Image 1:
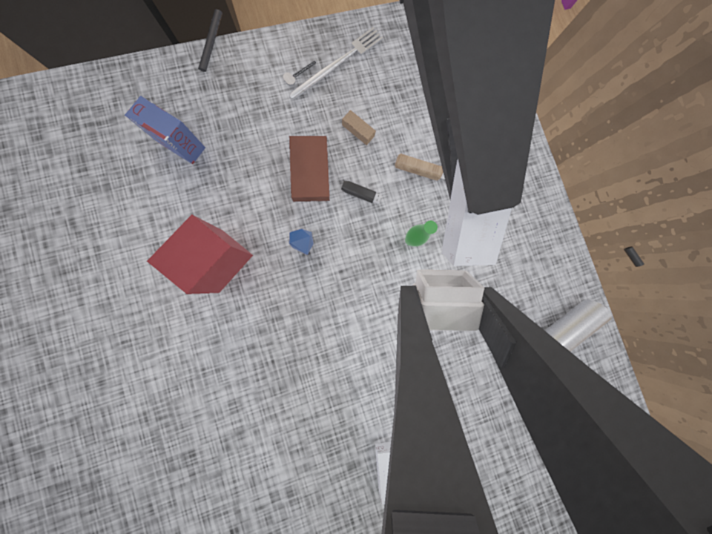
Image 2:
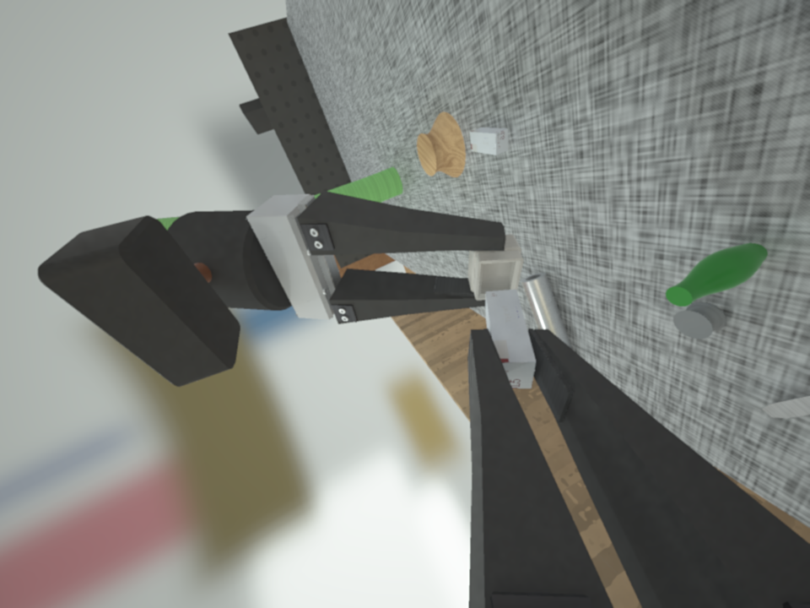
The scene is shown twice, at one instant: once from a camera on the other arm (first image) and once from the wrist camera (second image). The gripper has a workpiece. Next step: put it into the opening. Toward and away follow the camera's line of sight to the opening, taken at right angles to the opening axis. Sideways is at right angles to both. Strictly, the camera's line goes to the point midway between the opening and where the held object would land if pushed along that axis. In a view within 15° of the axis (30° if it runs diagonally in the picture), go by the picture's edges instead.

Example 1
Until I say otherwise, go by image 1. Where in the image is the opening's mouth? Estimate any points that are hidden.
[447, 278]
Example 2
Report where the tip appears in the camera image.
[467, 258]
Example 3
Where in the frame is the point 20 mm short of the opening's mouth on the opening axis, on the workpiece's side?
[453, 243]
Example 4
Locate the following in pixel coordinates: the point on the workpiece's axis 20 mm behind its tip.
[475, 222]
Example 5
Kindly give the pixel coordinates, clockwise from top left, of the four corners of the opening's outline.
[423, 271], [462, 272], [475, 285], [430, 284]
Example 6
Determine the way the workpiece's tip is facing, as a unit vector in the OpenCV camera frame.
[0.00, 0.90, 0.44]
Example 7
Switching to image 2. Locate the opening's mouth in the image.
[498, 280]
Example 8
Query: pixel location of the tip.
[500, 304]
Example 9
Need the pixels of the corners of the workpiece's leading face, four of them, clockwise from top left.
[485, 291], [516, 289], [514, 316], [485, 317]
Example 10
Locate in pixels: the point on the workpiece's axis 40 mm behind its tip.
[511, 360]
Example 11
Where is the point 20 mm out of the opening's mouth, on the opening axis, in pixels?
[506, 303]
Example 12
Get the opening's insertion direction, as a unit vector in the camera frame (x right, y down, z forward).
[0.02, -0.68, 0.73]
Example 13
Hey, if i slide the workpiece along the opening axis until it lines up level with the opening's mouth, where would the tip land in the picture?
[496, 291]
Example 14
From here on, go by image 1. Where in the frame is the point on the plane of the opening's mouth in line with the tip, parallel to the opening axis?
[463, 278]
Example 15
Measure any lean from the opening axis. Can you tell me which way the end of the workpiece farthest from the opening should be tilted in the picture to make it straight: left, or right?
Left
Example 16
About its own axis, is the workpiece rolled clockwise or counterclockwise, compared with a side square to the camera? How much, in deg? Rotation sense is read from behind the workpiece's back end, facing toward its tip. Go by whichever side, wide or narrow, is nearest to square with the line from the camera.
counterclockwise, 30°
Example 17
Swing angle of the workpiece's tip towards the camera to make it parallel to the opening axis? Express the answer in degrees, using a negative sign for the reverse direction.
5
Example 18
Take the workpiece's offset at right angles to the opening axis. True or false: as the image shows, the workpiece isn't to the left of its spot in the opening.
True
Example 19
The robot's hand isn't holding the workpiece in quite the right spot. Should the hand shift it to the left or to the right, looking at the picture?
It should shift it to the left.
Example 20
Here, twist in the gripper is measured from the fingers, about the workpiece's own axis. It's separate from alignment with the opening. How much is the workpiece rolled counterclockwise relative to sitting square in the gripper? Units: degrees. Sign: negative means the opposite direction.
10
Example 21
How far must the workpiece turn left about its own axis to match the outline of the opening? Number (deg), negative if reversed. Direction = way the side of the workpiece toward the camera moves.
6
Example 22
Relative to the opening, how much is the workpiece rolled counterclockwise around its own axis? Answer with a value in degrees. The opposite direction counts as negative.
6
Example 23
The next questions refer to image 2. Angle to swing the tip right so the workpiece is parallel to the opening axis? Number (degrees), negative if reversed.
-5
